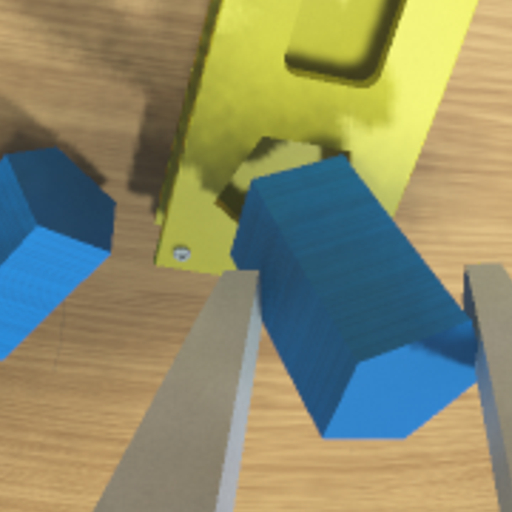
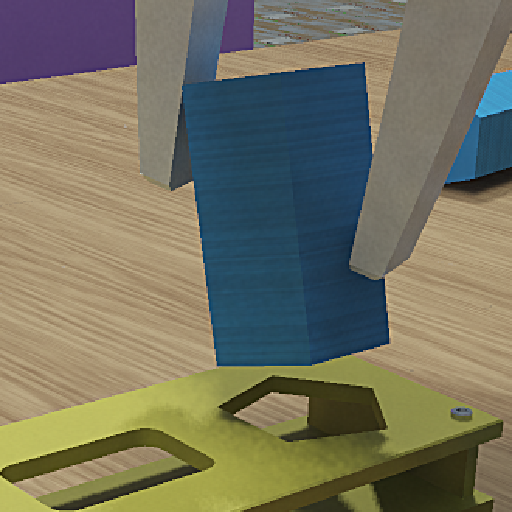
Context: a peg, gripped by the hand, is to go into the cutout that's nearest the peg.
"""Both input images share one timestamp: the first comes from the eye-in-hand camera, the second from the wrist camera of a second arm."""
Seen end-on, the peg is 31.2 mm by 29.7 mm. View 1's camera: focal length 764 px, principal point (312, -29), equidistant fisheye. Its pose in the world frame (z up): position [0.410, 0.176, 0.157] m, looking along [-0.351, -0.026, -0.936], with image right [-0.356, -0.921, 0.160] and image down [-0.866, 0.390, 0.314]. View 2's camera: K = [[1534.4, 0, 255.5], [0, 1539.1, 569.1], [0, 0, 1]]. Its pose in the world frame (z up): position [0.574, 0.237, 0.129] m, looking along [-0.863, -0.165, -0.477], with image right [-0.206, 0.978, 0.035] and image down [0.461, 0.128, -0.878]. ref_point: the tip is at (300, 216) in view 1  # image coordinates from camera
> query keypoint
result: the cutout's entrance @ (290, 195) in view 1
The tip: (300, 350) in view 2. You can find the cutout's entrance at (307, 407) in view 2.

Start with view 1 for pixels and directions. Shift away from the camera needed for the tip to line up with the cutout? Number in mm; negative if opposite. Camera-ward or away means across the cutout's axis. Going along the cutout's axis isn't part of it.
+2.6

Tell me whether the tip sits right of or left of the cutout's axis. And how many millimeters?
Right, 1.0 mm

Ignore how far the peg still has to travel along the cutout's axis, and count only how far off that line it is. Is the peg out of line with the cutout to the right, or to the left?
right

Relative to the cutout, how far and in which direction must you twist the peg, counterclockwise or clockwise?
Twist it 19° clockwise.

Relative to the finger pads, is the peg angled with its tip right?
No

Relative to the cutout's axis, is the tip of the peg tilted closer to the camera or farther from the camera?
Closer

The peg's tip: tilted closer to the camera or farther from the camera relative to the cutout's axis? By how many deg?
Closer, 7°
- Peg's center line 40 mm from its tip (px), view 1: (388, 357)
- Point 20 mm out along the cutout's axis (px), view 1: (303, 252)
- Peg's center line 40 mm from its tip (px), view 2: (275, 121)
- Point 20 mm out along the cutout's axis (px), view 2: (313, 303)
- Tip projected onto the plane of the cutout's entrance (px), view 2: (297, 411)
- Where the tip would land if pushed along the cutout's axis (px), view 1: (292, 185)

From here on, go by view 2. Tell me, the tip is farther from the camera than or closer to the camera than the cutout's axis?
Closer
